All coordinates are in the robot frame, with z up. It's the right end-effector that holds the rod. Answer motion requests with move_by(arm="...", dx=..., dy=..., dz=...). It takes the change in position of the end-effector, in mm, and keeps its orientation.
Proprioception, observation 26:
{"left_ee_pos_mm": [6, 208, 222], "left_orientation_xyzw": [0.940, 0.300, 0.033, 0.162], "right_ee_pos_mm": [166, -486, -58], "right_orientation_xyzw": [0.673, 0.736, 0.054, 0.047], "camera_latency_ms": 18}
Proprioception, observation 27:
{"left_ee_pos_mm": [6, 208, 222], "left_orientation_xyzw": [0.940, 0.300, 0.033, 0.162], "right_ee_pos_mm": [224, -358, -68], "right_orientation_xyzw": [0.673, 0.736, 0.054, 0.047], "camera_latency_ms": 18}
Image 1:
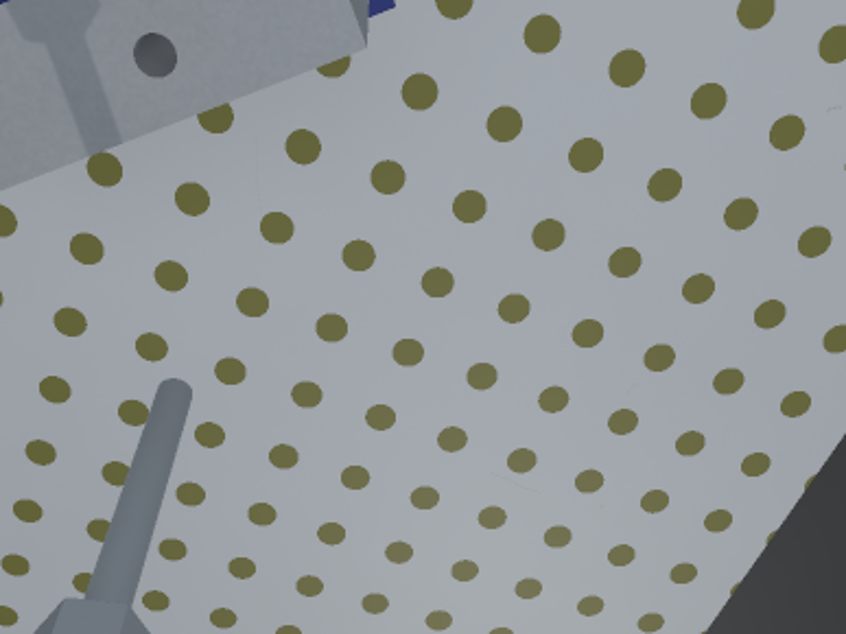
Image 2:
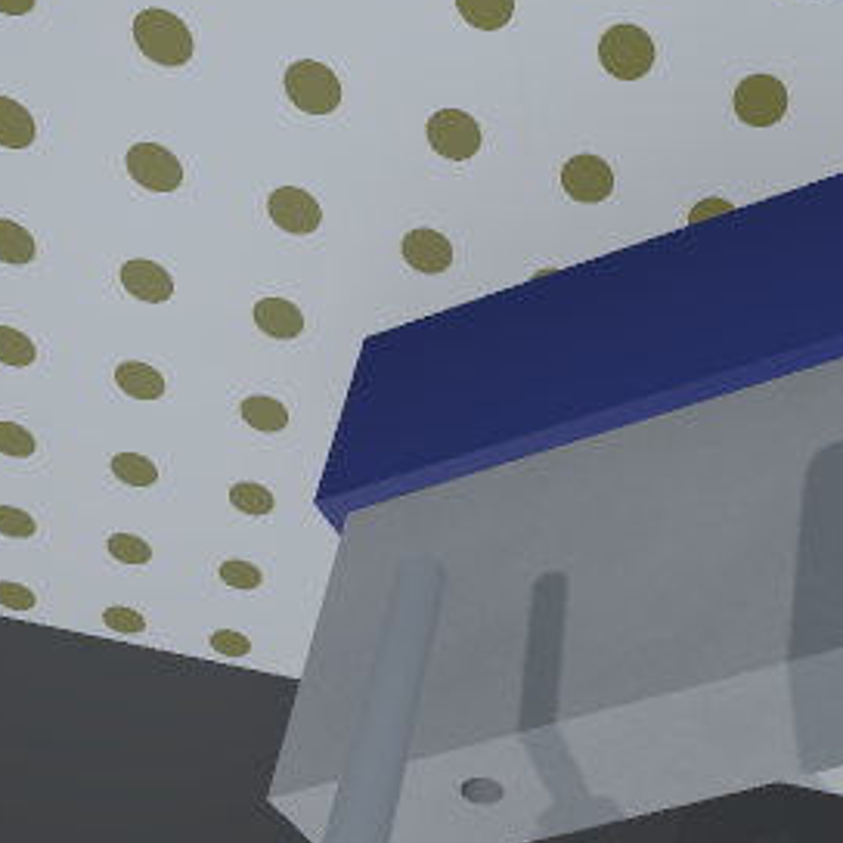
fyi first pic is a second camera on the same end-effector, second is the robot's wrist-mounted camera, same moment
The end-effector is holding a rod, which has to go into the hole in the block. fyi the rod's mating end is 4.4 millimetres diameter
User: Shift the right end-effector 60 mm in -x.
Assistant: move_by(arm="right", dx=-60, dy=0, dz=0)
